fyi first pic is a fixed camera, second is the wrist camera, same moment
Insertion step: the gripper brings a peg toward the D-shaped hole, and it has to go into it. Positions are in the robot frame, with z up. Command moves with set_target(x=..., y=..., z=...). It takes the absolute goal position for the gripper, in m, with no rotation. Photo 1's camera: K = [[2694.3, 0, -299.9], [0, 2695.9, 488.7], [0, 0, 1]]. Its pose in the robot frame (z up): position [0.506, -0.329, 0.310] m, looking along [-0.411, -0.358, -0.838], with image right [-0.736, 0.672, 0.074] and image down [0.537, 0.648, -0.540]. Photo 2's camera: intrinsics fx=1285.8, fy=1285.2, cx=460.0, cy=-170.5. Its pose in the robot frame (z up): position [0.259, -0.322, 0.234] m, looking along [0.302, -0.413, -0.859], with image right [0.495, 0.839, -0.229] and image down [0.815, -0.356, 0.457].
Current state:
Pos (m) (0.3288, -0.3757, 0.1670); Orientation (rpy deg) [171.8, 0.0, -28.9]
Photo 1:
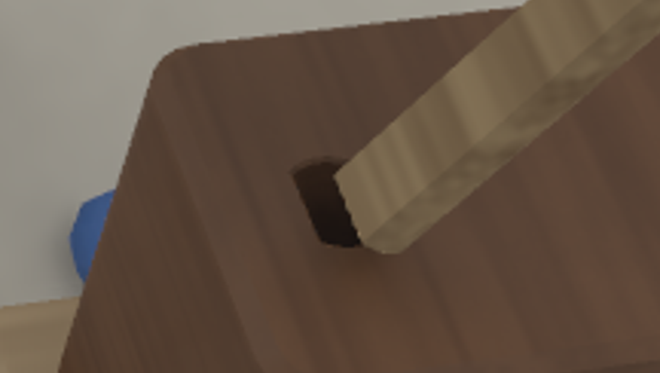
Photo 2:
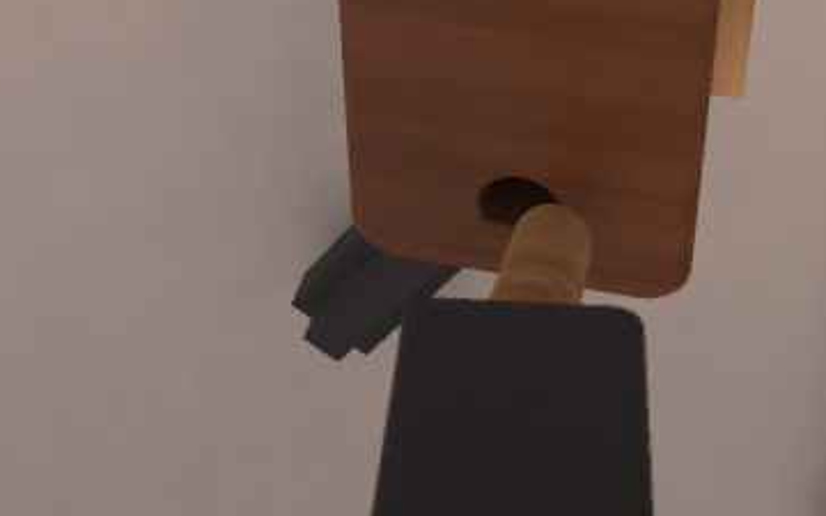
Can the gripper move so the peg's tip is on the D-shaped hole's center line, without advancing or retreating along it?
set_target(x=0.3264, y=-0.3797, z=0.1670)
